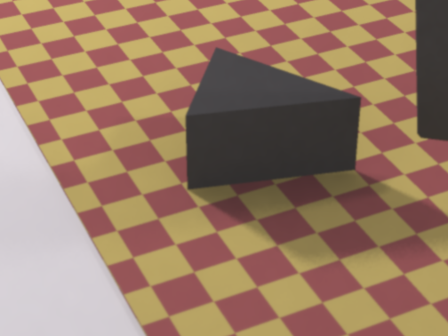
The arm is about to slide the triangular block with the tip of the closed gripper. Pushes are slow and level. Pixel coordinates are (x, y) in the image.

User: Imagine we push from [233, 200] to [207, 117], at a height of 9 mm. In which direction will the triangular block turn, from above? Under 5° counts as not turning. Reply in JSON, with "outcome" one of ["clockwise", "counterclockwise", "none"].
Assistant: {"outcome": "clockwise"}
